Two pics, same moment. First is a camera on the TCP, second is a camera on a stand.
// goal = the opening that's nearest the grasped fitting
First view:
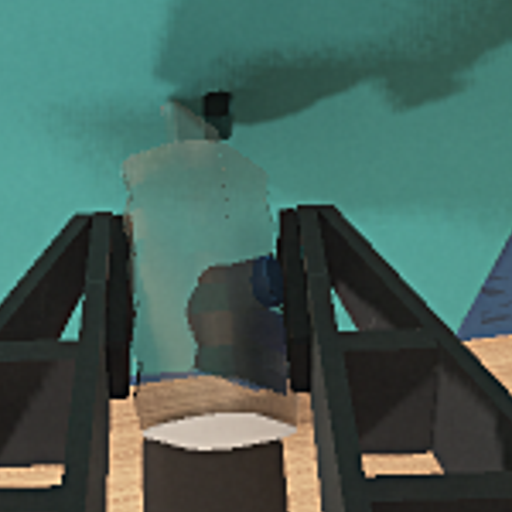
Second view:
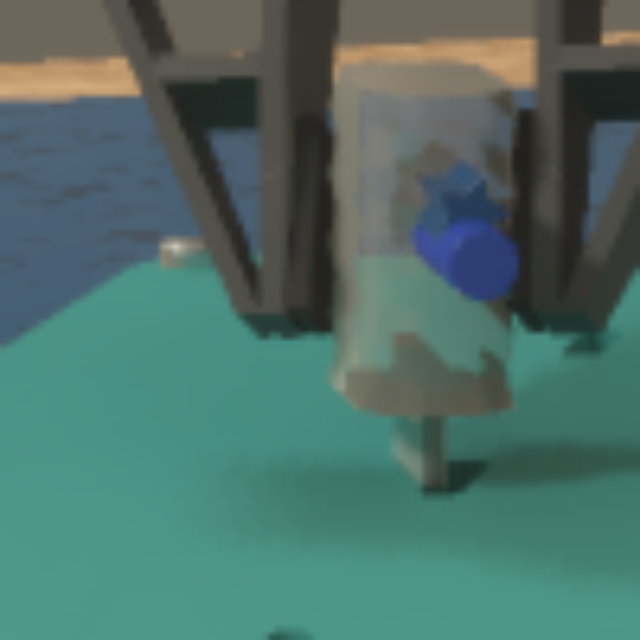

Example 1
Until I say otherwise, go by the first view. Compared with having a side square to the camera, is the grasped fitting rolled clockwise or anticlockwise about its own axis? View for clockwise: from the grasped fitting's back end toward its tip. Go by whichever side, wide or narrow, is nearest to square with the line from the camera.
anticlockwise
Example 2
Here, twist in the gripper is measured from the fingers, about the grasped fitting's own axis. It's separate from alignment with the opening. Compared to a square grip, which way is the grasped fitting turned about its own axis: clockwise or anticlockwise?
anticlockwise
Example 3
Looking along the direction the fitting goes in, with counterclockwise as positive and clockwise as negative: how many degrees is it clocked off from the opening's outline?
26°
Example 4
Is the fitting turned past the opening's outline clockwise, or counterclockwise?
counterclockwise
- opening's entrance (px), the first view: (218, 117)
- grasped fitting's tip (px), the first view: (191, 117)
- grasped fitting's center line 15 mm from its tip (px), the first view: (206, 280)
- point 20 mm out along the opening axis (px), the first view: (235, 337)
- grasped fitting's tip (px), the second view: (418, 469)
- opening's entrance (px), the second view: (454, 477)
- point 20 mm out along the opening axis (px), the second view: (449, 185)
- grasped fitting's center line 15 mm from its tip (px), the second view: (421, 252)
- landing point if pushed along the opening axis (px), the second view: (418, 473)
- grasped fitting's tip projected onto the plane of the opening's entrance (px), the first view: (190, 115)
